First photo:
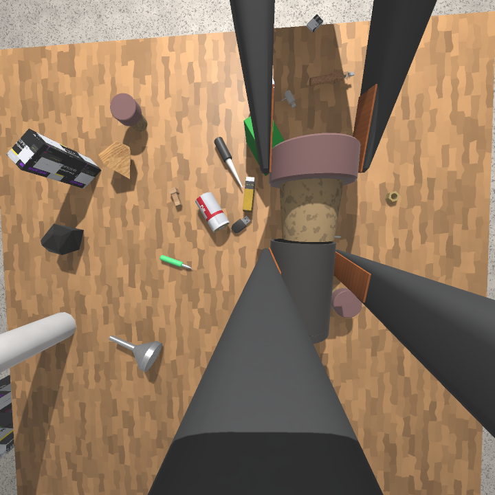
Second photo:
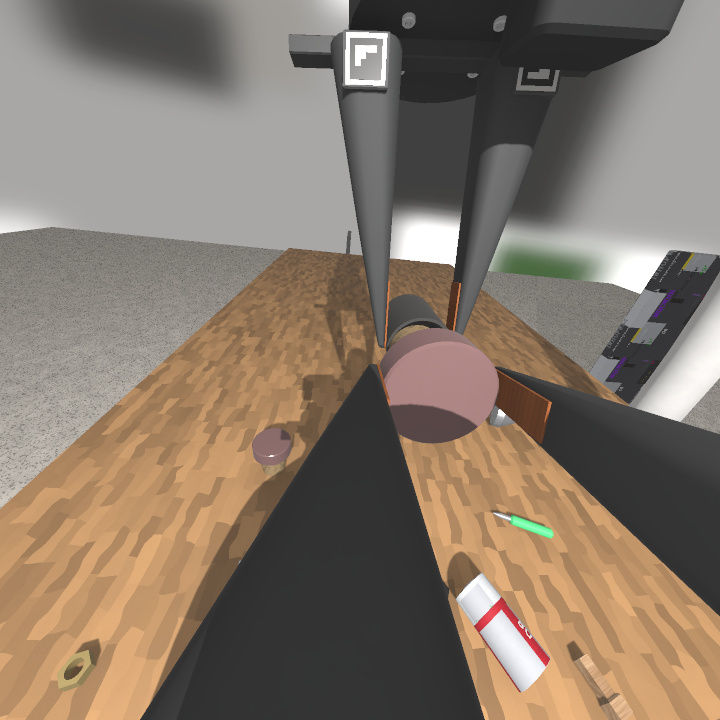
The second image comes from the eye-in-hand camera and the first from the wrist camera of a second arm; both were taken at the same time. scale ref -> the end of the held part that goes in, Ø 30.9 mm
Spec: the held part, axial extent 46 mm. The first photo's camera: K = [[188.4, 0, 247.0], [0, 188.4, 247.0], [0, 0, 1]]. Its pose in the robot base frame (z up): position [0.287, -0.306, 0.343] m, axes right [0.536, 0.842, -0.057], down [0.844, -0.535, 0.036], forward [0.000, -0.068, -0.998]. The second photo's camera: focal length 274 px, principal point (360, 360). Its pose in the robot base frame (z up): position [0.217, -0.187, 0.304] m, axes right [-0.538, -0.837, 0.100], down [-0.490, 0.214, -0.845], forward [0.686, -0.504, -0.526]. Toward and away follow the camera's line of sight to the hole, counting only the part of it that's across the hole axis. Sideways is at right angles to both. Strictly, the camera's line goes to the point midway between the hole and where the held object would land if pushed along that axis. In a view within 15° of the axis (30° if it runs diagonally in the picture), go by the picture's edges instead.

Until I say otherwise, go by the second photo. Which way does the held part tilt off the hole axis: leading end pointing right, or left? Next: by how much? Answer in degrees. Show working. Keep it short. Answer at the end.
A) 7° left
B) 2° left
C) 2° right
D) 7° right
Leading end at (414, 350)
30 mm back along its center line: (429, 378)
If it were straight, that would be at (427, 380)
The difference has a component of 3.0 px right
At about 2.46 px/mm, that's 3.0 / 2.46 = 1.2 mm
Its back end leans asin(1.2 / 30) = 2° that way, so its leading end points left
=> B
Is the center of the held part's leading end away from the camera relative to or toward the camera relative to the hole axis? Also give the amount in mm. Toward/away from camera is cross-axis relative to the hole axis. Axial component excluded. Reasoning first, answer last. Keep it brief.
The second photo: leading end at (414, 350), hole at (420, 349)
The first photo: leading end at (307, 238), hole at (301, 241)
Let g be the gap along the axis, d the offset away from the second photo's camera, and s the offset to the right in the second photo
s ≈ -2.5 mm
In the second photo it looks -0.7 mm out along the axis: 0.45 g + 0.89 d + 0.02 s = -0.7
In the first photo it looks 1.5 mm out along the axis: 1.0 g + 0.06 d - 0.06 s = 1.5
Solving: g = 1.4 mm, d = -1.5 mm
=> Toward, 1.5 mm
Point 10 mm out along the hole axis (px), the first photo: (302, 222)
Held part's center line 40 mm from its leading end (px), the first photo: (311, 161)
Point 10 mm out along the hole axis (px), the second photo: (423, 358)
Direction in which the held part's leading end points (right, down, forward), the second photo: [-0.02, -0.41, 0.91]
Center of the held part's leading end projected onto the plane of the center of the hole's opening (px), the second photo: (414, 349)
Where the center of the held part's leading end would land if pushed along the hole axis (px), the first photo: (307, 241)
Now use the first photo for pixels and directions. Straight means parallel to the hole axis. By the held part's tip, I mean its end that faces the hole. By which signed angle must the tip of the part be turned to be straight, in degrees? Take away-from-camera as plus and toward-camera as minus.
-3°
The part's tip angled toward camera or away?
away
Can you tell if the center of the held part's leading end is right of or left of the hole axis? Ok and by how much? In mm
Right, 2.8 mm
